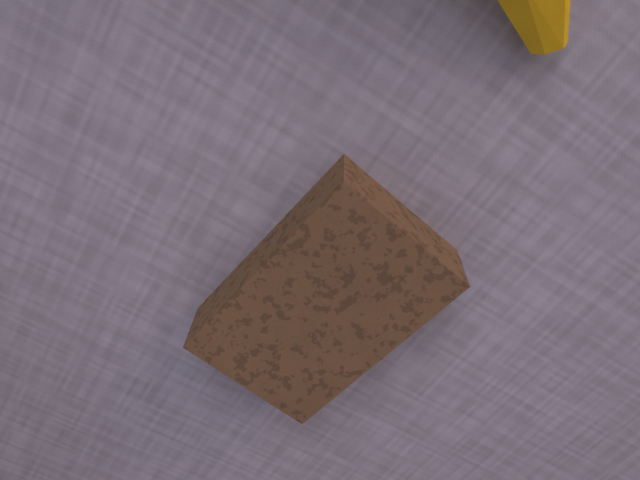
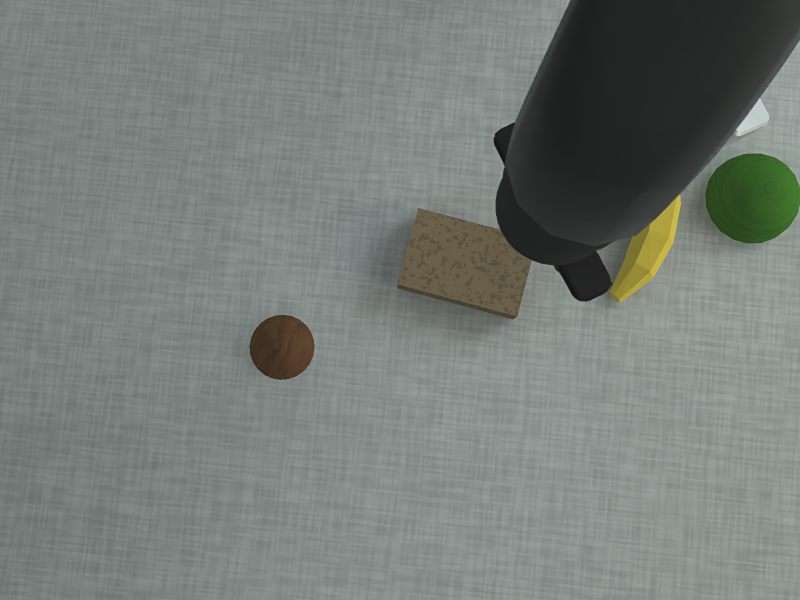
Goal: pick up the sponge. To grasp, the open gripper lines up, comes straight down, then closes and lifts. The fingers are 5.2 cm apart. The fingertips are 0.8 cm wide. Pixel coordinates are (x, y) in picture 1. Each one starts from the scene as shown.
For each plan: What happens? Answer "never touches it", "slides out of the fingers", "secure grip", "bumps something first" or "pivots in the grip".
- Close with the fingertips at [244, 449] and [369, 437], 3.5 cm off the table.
never touches it
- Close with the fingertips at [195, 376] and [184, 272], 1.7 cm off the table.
slides out of the fingers
